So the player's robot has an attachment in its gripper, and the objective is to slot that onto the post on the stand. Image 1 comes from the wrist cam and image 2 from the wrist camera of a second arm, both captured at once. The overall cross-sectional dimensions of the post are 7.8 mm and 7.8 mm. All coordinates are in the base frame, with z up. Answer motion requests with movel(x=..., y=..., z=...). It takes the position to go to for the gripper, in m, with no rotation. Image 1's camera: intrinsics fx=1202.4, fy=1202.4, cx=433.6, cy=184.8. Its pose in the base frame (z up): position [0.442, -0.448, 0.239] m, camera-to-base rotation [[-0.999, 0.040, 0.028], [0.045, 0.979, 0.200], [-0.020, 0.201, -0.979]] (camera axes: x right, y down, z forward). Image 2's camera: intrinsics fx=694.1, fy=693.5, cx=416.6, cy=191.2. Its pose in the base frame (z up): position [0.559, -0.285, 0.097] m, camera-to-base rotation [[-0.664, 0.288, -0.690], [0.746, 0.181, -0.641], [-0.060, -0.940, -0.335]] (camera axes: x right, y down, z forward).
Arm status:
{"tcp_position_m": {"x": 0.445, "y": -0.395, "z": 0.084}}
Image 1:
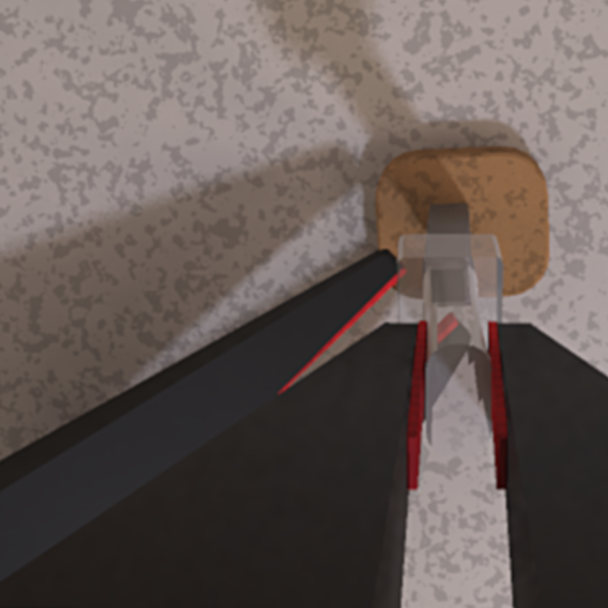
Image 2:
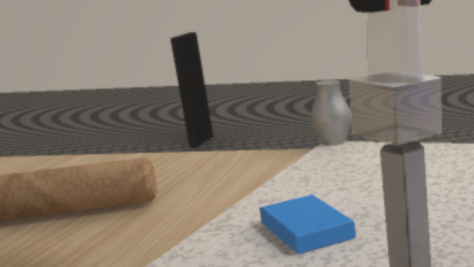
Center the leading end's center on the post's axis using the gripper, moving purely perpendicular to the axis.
movel(x=0.445, y=-0.394, z=0.084)
